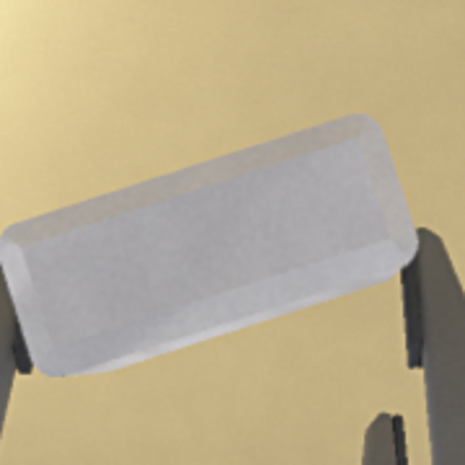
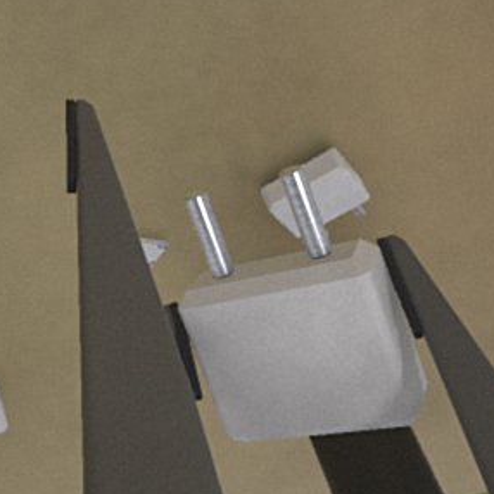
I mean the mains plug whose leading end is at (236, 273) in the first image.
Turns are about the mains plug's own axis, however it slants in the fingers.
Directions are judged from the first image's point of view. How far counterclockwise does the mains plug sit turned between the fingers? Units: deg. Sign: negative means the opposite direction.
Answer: +17
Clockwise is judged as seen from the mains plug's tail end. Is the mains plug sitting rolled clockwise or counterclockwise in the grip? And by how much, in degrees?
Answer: counterclockwise, 17 degrees
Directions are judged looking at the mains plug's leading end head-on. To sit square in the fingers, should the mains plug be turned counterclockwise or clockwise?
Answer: counterclockwise
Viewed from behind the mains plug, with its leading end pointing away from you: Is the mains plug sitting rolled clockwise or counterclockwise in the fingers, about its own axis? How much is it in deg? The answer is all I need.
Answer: counterclockwise, 17 degrees
